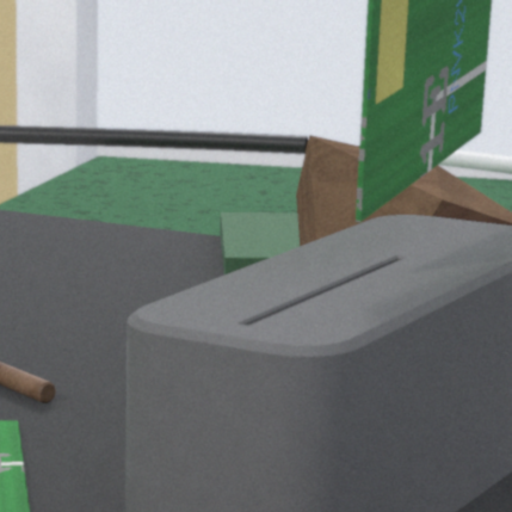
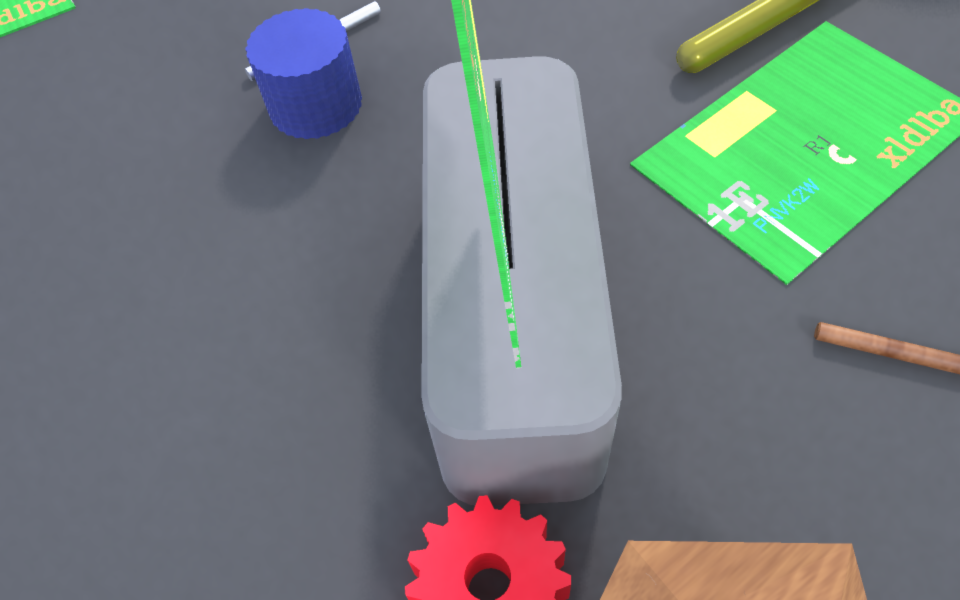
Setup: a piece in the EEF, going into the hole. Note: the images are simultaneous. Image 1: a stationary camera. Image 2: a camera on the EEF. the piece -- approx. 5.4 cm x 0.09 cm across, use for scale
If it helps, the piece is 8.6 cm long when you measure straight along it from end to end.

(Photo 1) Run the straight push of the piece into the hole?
No. Swing the piece's back end 8° away from the camera, pivoting on its tip. Roll it 3° clockwise, as seen from its back end. Move the piece 1.43 cm left and 2.89 cm towards the camera. Then guide it straight in.
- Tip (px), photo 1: (422, 175)
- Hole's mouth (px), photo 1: (327, 287)
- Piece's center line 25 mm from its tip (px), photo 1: (432, 29)
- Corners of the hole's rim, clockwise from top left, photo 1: (243, 321), (394, 257), (401, 258), (251, 323)
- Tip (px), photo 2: (504, 249)
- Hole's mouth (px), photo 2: (503, 165)
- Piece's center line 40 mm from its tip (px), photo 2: (473, 63)
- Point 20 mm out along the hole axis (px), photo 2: (499, 97)
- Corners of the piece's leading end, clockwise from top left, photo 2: (491, 159), (495, 158), (520, 361), (515, 362)
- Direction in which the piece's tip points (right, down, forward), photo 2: [0.13, 0.63, 0.76]
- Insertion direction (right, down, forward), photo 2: [0.06, 0.54, 0.84]
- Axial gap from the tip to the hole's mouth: 1.33 cm
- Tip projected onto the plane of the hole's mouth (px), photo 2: (506, 288)
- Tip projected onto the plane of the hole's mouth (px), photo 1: (418, 251)
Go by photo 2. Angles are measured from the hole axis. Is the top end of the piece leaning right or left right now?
Left
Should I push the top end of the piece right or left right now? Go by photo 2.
Right
